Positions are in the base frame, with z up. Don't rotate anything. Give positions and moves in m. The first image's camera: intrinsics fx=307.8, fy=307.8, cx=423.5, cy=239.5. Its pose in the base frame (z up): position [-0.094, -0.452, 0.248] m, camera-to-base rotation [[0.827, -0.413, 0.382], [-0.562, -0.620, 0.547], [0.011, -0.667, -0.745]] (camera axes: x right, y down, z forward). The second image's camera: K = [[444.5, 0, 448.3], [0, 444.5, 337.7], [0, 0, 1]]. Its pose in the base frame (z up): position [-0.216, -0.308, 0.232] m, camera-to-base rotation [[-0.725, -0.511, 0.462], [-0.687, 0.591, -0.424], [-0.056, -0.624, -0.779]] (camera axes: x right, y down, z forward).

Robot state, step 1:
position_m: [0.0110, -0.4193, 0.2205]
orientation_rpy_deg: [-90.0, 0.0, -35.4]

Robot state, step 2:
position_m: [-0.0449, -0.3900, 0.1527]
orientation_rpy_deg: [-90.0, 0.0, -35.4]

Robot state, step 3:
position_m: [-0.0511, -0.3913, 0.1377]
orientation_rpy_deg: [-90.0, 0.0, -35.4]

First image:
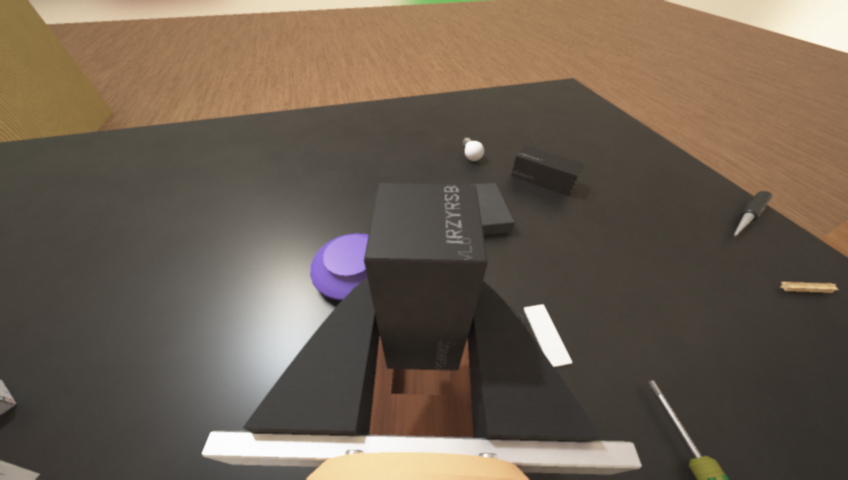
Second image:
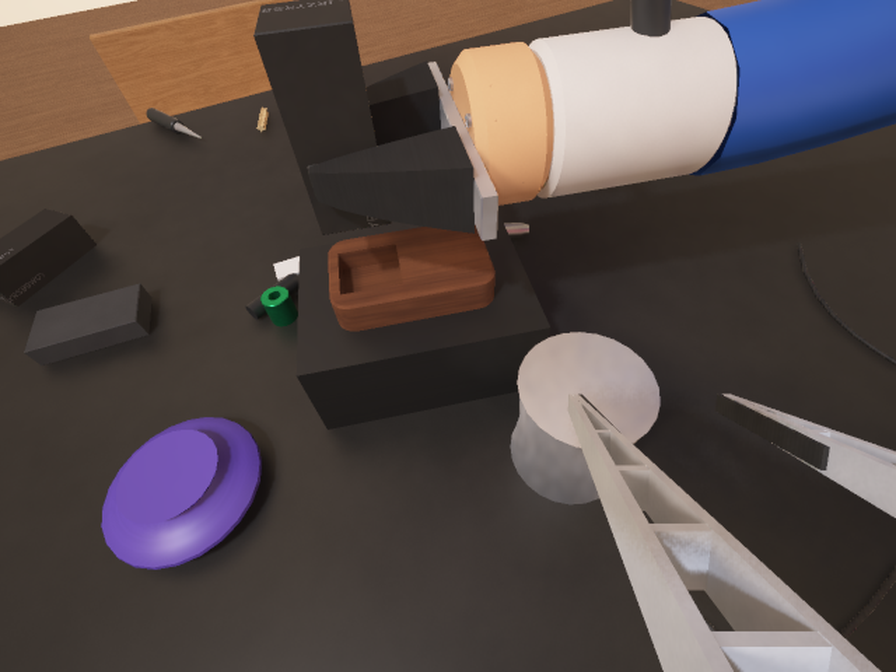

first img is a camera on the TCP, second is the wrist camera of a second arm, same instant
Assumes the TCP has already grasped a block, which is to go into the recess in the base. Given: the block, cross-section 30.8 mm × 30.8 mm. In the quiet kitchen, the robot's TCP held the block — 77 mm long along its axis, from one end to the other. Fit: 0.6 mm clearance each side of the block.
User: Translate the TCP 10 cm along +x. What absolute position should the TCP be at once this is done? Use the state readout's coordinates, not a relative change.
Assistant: [0.0489, -0.3913, 0.1377]
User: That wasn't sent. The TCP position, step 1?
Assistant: [0.0110, -0.4193, 0.2205]
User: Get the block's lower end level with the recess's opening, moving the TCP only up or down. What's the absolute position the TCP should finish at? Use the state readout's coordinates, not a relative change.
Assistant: [-0.0511, -0.3913, 0.1018]
